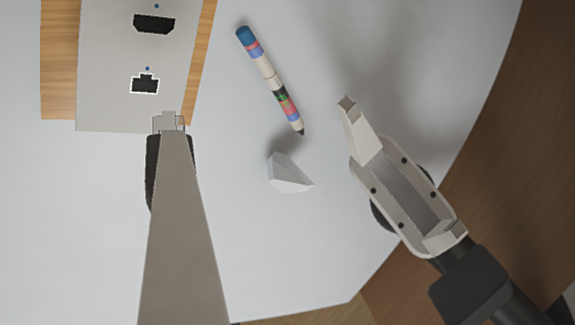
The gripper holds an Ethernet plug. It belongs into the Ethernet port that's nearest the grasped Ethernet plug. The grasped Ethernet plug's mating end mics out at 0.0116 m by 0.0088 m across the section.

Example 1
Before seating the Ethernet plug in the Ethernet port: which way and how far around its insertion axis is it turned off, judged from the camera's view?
counterclockwise 10°
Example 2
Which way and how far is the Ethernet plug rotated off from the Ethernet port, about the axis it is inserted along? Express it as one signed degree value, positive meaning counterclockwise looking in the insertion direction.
+10°
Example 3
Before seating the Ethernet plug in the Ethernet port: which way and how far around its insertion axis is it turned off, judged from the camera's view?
counterclockwise 10°
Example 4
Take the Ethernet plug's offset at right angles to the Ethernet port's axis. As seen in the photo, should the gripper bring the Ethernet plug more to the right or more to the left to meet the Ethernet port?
It should bring it more to the left.
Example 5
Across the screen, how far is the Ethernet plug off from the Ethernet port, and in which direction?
5 mm to the right
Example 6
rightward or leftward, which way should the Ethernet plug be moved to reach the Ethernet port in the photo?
leftward
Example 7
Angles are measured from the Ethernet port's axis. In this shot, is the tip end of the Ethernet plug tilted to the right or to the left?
It's tilted to the right.
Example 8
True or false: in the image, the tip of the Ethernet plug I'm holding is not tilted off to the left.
True
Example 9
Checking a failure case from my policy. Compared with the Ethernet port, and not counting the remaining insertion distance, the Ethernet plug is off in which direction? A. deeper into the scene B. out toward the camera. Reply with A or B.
A
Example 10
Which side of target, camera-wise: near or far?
Far.
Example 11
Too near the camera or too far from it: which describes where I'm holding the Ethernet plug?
Too far from it.
